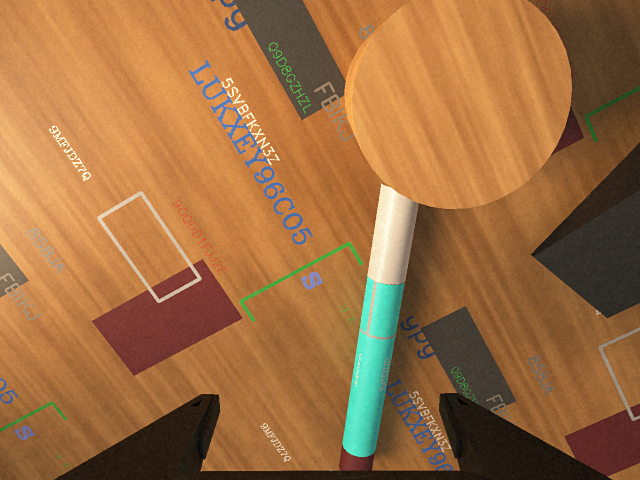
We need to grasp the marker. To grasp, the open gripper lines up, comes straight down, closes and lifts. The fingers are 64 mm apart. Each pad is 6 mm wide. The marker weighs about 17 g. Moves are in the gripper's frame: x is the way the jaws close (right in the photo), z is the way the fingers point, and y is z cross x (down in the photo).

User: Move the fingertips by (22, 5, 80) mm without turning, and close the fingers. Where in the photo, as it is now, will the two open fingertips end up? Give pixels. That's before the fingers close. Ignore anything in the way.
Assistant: (306, 304) and (452, 303)

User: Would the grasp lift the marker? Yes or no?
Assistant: Yes
